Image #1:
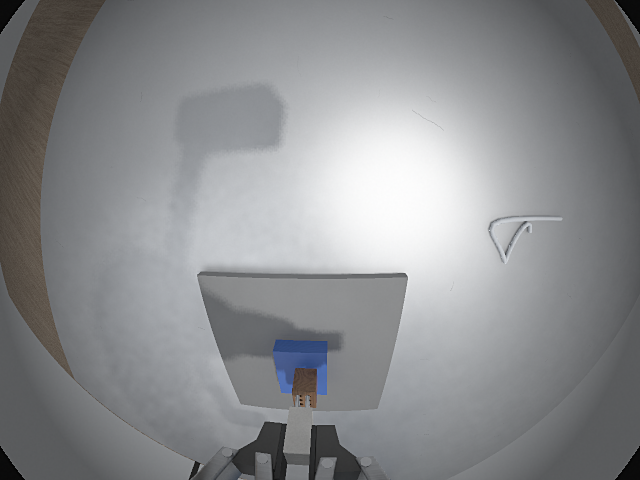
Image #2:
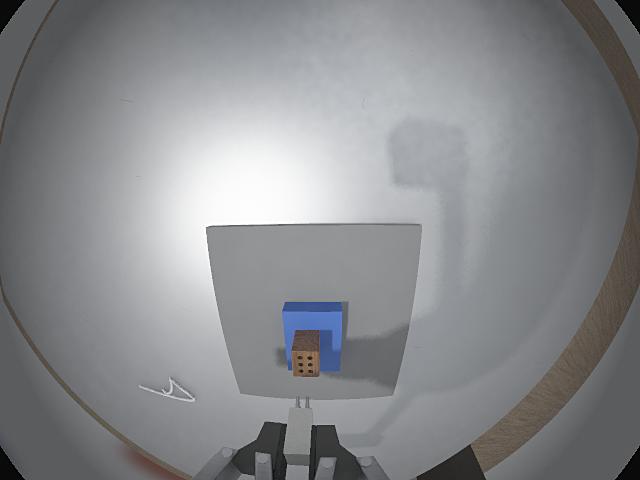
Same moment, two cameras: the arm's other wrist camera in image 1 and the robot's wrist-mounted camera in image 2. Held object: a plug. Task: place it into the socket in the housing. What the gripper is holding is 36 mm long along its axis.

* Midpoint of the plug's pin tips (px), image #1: [303, 401]
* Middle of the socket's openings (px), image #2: [305, 365]
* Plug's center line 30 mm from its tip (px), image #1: [298, 449]
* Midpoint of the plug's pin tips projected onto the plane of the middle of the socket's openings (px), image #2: [304, 386]
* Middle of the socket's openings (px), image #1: [304, 400]

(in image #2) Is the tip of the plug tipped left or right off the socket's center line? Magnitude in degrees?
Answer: 0 degrees

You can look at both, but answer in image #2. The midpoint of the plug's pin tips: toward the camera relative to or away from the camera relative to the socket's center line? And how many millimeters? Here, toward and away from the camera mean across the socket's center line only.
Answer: Away, 18 mm

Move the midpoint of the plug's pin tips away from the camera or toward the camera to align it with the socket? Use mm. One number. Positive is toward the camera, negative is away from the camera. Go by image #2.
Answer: 18
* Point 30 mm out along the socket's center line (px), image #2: [301, 409]
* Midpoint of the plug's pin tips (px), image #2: [303, 402]

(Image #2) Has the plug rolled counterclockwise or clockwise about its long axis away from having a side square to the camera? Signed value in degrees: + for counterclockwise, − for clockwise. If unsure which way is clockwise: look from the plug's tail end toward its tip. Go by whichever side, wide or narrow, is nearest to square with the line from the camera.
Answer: 6
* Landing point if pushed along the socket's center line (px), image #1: [304, 384]
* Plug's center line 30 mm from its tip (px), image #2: [298, 450]
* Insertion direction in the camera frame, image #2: [0.02, -0.23, 0.97]
